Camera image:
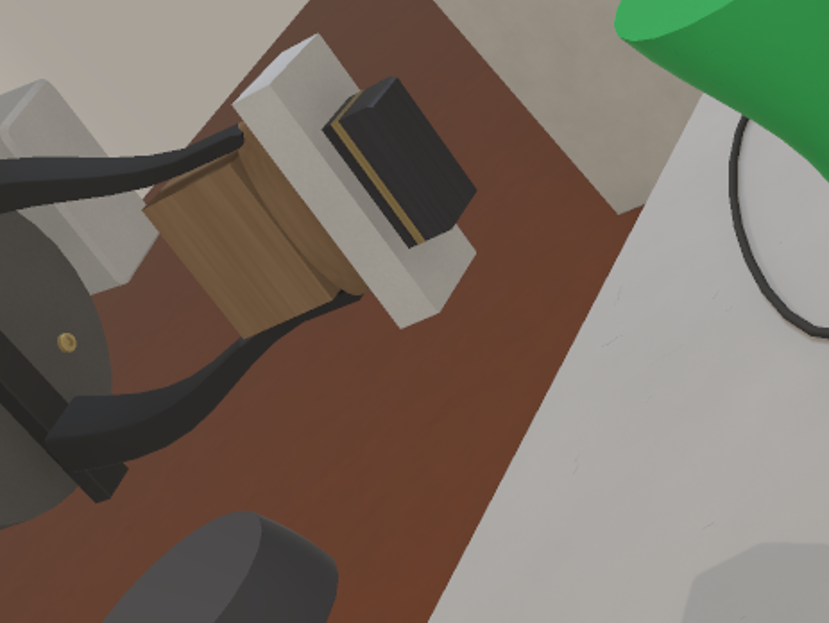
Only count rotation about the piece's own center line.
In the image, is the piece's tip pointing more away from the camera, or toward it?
Toward

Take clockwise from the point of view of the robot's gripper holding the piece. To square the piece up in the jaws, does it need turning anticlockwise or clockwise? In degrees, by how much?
Clockwise, 5.0 degrees

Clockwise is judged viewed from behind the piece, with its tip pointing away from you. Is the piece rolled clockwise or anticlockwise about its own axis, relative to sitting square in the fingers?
Anticlockwise

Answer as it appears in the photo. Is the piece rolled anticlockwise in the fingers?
No
